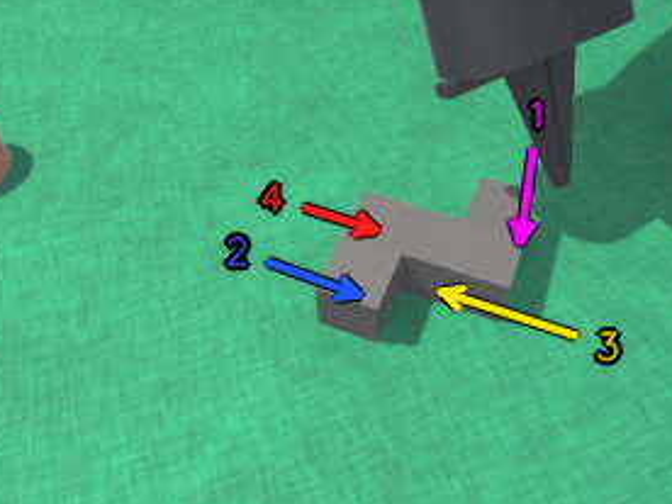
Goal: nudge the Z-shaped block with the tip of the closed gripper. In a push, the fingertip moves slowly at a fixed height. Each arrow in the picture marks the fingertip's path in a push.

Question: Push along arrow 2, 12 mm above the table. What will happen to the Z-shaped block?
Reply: It slides, and turns counterclockwise by about 10° (seen from above).
